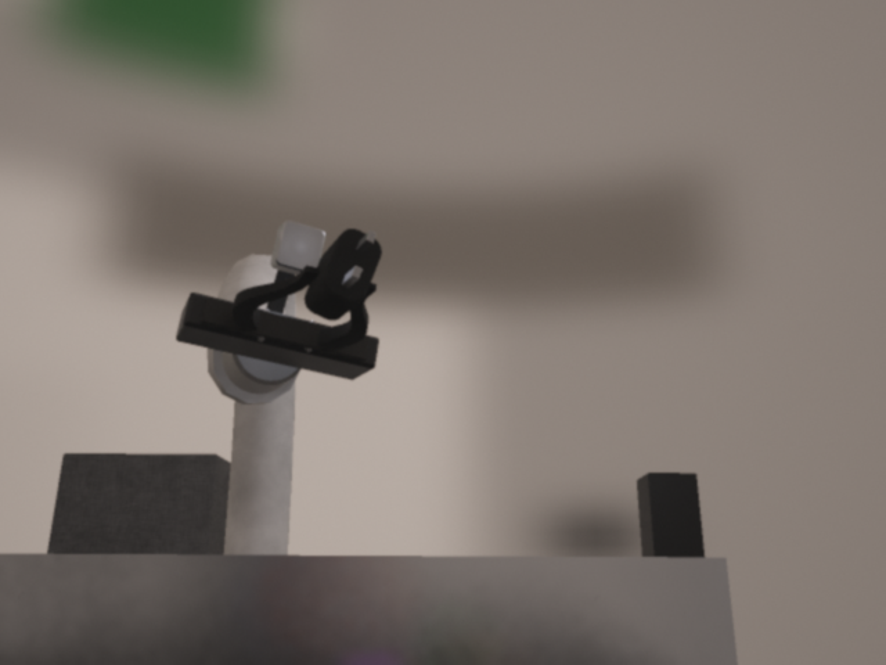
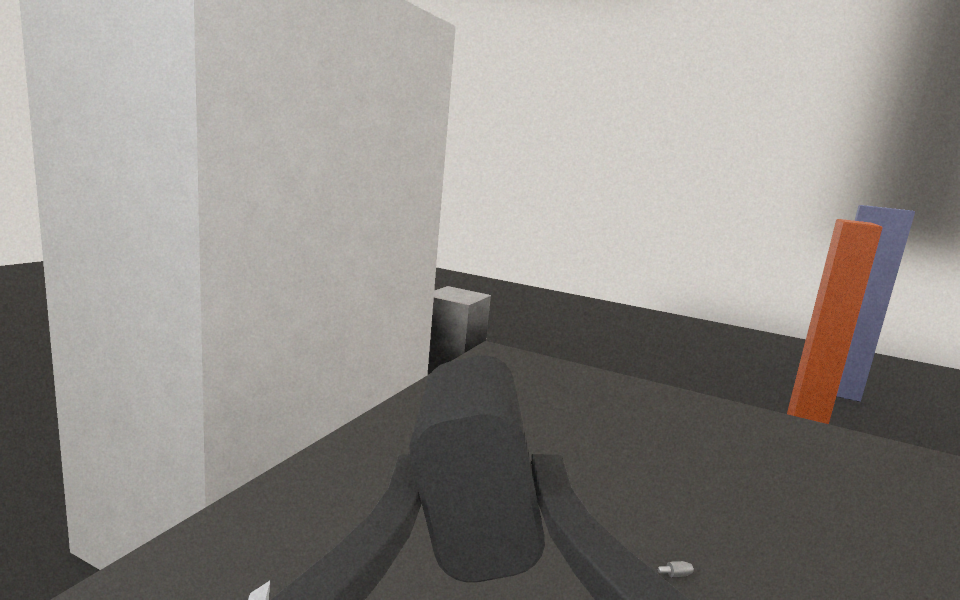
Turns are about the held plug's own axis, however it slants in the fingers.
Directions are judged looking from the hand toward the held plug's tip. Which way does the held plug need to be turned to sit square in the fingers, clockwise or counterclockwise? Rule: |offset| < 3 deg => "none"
clockwise
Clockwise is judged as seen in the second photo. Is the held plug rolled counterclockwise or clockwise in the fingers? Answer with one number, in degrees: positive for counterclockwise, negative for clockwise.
12
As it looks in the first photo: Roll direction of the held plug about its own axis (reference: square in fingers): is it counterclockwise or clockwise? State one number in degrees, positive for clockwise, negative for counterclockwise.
12
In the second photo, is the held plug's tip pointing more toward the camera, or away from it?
away
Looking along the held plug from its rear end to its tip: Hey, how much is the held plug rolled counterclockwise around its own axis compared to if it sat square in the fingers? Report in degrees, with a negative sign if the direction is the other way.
12
